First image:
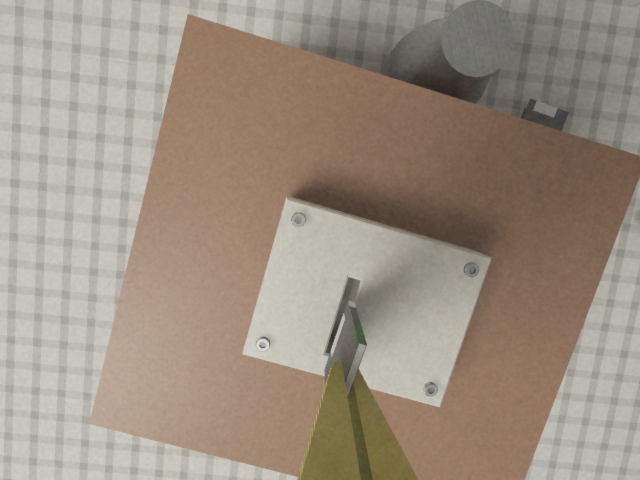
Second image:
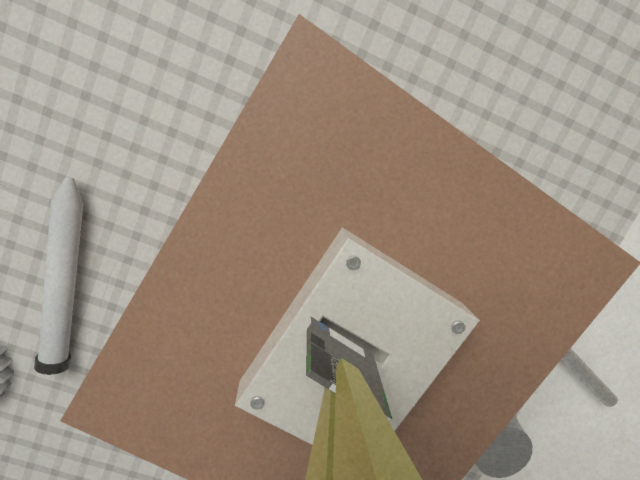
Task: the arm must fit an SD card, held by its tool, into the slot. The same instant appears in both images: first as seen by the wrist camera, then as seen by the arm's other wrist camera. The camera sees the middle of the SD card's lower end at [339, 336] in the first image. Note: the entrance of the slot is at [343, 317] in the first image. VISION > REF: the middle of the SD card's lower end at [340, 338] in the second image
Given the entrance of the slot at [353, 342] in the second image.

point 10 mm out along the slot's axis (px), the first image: [345, 327]
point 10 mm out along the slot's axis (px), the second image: [358, 357]
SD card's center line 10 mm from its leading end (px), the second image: [343, 353]
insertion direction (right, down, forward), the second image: [-0.07, -0.25, 0.97]
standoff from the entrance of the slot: 2.9 mm
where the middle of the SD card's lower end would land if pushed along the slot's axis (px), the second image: [339, 334]
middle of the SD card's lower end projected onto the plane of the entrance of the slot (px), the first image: [338, 333]

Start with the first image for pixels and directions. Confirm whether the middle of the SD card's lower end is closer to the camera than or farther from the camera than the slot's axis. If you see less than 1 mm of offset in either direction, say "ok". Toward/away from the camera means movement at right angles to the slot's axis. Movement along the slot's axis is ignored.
farther

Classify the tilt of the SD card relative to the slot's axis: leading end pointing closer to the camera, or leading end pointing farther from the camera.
closer

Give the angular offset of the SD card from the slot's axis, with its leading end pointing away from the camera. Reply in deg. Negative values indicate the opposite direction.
-3

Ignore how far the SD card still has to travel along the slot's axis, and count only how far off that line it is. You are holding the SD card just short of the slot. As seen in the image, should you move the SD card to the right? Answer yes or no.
Yes

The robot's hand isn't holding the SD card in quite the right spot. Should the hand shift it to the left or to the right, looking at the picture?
It should shift it to the right.

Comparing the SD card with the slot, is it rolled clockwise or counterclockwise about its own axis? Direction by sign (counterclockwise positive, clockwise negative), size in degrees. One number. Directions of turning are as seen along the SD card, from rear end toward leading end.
-1

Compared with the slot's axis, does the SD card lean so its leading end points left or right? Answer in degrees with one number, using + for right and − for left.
1
